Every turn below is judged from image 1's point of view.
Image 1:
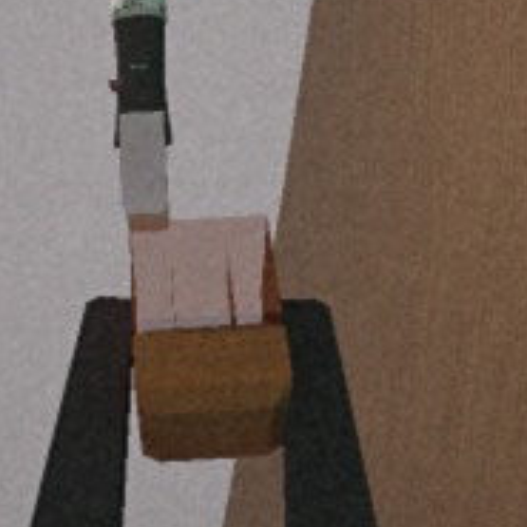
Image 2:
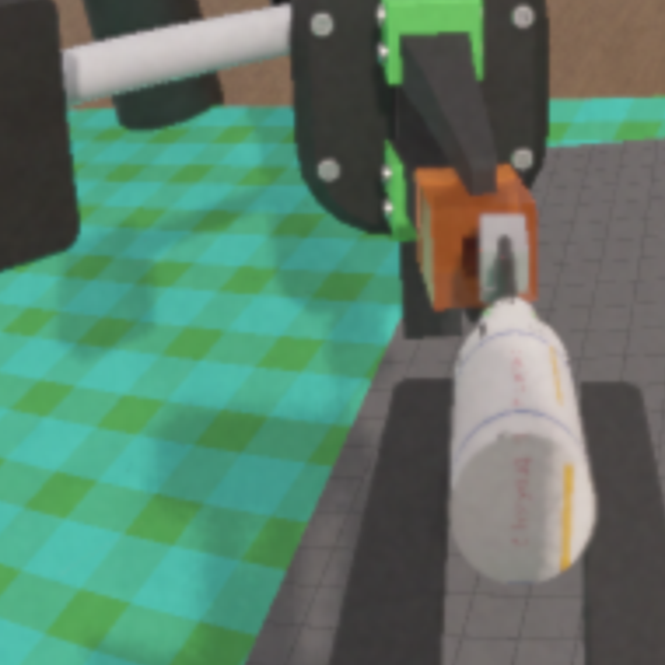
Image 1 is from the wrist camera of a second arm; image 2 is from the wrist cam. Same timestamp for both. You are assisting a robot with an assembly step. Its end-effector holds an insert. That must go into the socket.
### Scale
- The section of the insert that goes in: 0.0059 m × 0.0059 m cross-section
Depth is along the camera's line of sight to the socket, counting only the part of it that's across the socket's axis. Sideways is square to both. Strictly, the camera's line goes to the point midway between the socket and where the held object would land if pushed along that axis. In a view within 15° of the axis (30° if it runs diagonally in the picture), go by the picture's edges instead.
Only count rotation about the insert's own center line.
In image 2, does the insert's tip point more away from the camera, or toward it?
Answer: away
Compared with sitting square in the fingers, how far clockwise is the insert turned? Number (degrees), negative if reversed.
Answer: 0
